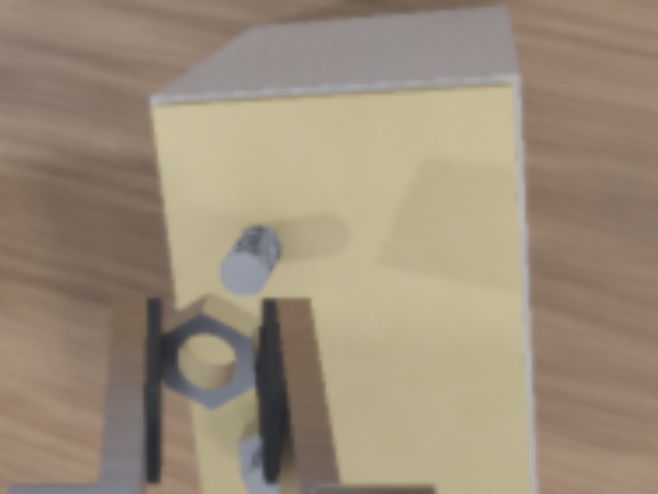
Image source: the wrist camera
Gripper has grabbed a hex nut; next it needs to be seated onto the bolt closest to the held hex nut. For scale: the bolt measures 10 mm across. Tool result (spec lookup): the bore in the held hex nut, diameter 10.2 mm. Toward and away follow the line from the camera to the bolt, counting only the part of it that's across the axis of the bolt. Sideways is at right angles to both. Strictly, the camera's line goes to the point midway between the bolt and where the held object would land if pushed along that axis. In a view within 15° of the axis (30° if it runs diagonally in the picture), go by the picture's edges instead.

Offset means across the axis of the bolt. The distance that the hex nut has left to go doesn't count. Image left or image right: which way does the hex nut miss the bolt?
Image right
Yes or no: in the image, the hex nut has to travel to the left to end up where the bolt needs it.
Yes
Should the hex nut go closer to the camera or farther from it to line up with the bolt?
Closer
